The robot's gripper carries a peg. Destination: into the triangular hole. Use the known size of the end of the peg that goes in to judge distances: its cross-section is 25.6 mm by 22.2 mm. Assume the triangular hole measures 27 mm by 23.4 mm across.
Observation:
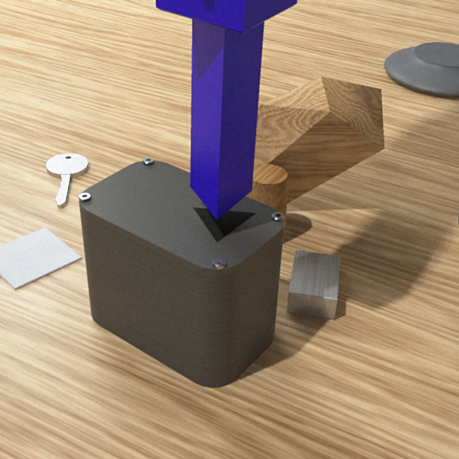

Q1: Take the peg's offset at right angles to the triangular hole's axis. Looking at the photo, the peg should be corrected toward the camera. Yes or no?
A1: Yes
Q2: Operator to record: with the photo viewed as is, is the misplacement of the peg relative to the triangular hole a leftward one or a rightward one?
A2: Leftward
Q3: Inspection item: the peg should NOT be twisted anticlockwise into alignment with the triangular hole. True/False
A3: True
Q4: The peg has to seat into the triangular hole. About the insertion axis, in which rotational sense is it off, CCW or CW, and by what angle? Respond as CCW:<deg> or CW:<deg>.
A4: CCW:3
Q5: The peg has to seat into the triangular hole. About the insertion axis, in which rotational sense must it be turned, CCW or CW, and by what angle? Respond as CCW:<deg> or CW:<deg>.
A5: CW:3
